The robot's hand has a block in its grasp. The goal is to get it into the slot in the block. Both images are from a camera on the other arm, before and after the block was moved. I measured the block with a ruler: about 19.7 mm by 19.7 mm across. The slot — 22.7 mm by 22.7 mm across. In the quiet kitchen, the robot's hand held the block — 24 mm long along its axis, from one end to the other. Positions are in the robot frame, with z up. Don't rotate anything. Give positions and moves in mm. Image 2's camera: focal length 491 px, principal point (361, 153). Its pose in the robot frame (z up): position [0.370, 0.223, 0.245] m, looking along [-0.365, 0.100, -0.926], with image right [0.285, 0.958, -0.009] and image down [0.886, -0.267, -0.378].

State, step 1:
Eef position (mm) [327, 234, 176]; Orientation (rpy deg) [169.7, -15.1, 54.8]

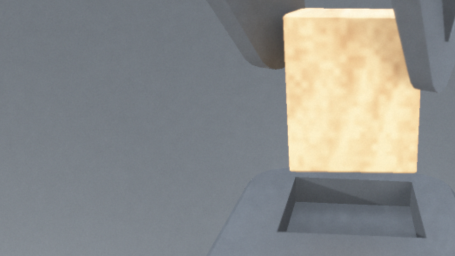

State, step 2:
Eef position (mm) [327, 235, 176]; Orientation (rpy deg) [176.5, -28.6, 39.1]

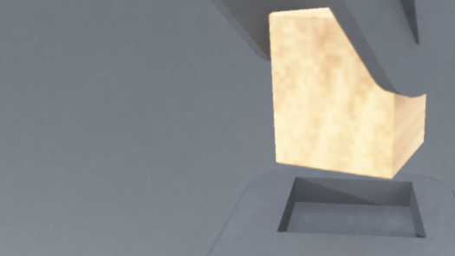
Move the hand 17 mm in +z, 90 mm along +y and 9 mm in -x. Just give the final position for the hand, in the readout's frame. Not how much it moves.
[318, 325, 193]
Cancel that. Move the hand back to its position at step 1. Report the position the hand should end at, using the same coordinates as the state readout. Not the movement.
[327, 234, 176]
